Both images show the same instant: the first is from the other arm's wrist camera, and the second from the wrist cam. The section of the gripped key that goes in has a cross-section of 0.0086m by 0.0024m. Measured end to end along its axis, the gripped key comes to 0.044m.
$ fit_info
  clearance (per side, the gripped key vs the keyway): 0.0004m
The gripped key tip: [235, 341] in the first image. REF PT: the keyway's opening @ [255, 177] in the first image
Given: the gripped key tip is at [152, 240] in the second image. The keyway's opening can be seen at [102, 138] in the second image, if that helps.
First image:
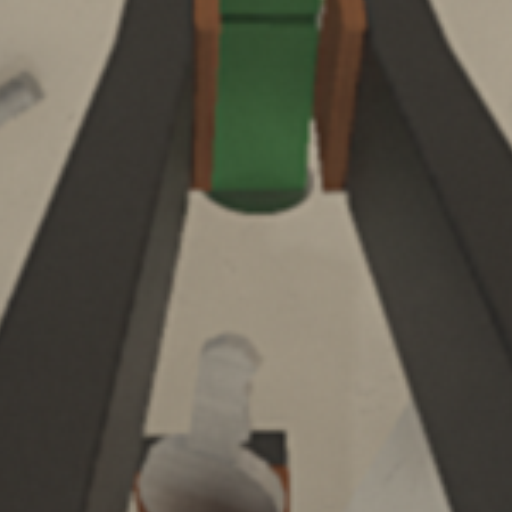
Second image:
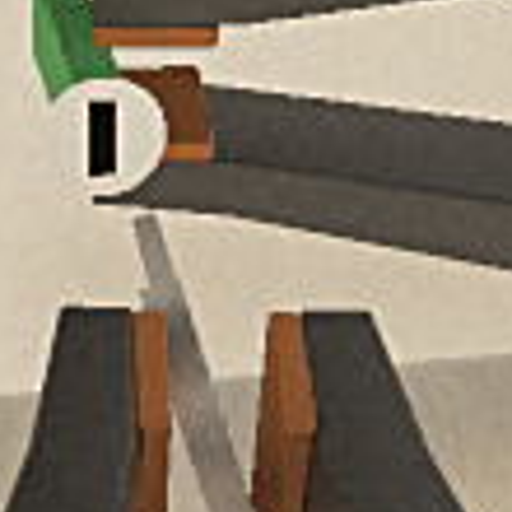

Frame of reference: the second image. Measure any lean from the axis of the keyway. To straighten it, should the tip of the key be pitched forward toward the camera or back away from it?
The tip should be pitched forward toward the camera.
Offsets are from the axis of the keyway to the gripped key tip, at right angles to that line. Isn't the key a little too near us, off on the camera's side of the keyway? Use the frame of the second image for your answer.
Yes
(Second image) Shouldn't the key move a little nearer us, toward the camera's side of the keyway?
No
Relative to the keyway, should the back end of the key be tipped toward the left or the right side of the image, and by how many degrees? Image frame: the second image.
Toward the right side, 2.5 degrees
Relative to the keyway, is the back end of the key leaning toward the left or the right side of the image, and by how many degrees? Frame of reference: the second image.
Toward the left side, 2.5 degrees
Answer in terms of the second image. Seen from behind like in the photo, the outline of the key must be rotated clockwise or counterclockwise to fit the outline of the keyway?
clockwise
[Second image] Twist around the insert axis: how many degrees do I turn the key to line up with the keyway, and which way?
17.6°, clockwise
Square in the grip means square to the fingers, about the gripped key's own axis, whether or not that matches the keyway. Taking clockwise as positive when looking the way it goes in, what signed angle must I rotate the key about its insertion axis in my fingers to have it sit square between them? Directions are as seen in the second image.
18.9°
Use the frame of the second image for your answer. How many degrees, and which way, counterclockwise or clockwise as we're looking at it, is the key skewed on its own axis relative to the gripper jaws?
18.9 degrees counterclockwise
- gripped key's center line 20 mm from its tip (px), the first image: [220, 436]
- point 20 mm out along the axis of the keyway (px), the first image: [247, 298]
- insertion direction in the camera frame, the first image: [0.02, -0.86, -0.50]
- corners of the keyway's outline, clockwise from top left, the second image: [88, 100], [116, 98], [115, 174], [88, 176]
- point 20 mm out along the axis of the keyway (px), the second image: [133, 219]
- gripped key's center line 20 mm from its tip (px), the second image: [178, 332]
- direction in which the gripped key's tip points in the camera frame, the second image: [-0.09, -0.48, 0.87]
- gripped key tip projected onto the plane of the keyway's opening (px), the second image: [107, 127]
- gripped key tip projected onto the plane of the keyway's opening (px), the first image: [244, 180]
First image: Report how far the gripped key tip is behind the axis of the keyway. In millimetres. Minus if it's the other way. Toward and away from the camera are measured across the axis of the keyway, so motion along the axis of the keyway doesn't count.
-1
